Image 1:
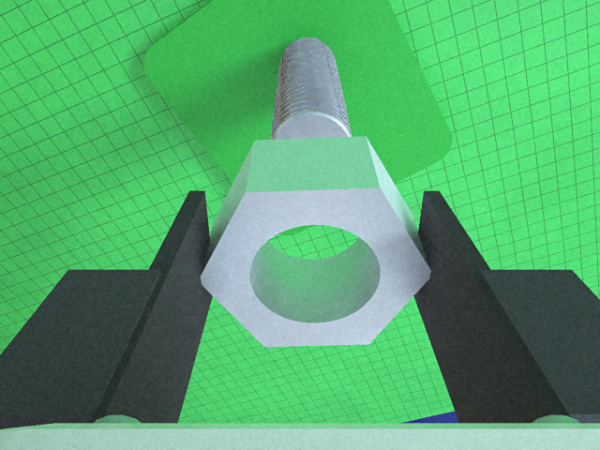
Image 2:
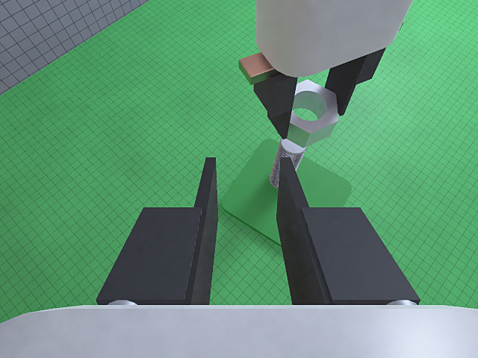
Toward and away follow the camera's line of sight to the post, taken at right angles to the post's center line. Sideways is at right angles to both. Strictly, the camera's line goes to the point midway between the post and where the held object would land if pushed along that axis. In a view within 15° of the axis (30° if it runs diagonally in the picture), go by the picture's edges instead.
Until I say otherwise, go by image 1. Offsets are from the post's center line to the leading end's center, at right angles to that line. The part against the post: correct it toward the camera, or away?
toward the camera
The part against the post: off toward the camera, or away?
away
